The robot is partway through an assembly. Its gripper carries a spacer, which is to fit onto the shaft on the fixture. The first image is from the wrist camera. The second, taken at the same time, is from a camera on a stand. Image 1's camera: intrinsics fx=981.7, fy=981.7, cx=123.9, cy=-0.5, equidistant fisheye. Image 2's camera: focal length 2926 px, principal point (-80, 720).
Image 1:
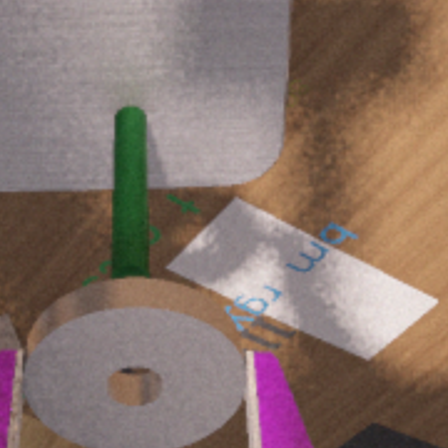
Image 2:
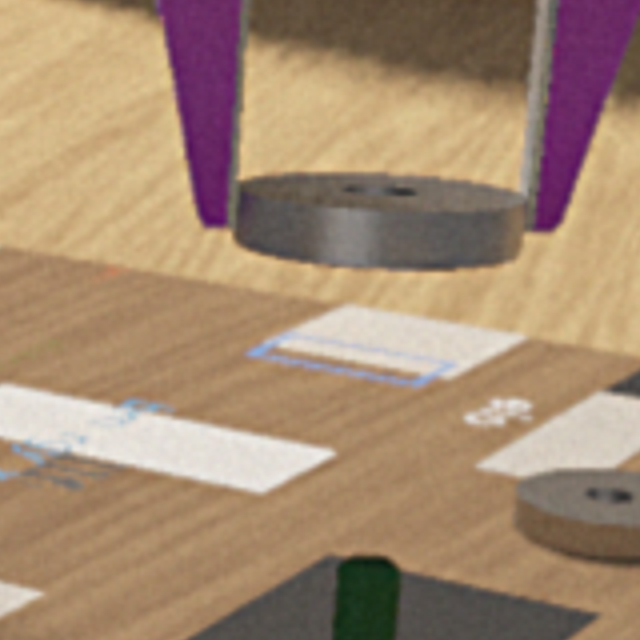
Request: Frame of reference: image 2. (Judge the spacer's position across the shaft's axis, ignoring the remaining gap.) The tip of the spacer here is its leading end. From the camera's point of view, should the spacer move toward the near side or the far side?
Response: Toward the near side.
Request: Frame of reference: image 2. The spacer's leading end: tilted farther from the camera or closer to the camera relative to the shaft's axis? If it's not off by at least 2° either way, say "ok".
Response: Closer
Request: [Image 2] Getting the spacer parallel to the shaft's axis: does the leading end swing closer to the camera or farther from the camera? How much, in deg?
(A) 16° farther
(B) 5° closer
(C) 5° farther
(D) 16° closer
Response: C
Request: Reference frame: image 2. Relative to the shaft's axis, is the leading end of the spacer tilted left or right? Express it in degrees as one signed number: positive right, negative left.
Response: 0
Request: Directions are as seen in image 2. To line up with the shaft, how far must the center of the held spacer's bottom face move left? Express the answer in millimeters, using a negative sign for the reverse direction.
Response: -2
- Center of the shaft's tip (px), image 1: (130, 282)
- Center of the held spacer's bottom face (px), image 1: (134, 355)
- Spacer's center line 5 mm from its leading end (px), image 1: (135, 384)
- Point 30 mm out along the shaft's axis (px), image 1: (129, 439)
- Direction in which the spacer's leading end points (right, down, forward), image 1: [0.00, -0.43, 0.90]
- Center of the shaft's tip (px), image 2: (370, 561)
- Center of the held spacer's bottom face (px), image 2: (376, 248)
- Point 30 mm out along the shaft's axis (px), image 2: (396, 249)
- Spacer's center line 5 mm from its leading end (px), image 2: (380, 195)
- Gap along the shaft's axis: 27 mm
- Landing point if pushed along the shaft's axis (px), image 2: (354, 513)
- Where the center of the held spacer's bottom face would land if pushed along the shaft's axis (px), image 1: (134, 215)
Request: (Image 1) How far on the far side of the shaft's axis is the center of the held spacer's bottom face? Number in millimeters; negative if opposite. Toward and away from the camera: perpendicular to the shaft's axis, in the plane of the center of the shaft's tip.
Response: -14
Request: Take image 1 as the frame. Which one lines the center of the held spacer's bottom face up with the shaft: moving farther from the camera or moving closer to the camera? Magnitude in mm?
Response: Farther, 14 mm
